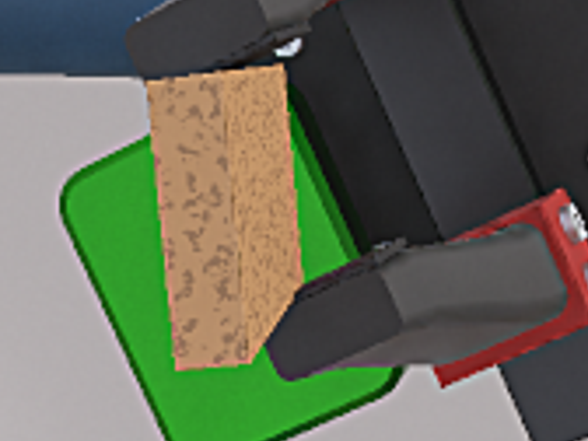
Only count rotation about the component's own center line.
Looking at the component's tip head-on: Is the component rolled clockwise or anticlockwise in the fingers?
Clockwise
